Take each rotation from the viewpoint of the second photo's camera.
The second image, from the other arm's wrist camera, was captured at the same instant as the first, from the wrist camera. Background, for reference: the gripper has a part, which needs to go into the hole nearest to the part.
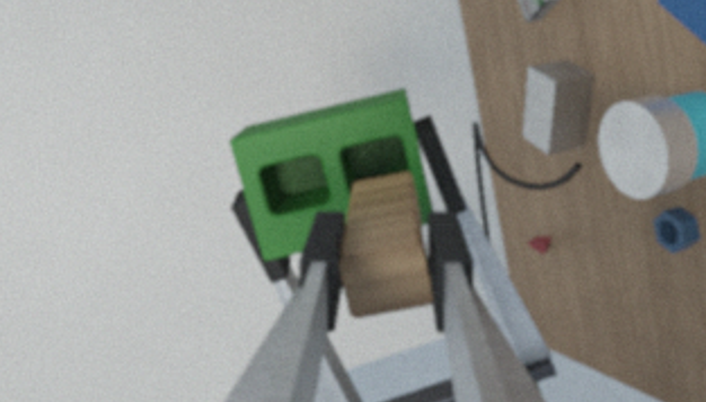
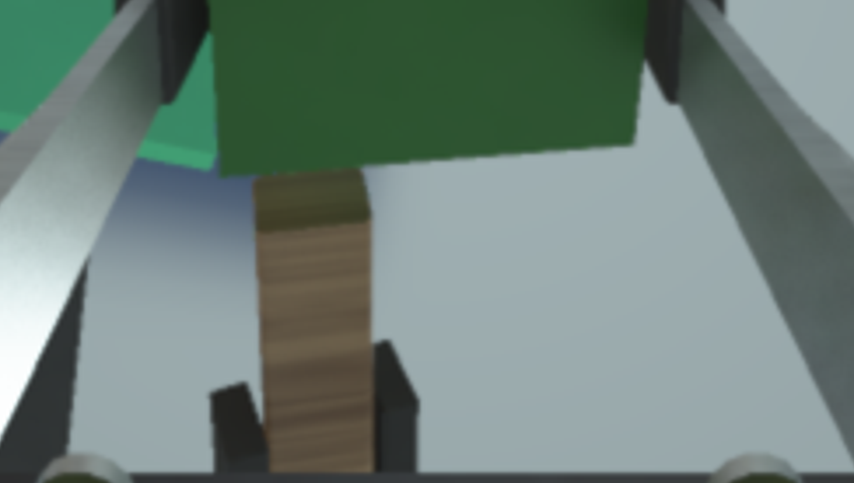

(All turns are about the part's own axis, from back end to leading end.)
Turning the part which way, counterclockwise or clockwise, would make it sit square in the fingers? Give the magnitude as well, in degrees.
counterclockwise, 12 degrees
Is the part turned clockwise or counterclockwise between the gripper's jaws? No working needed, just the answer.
clockwise
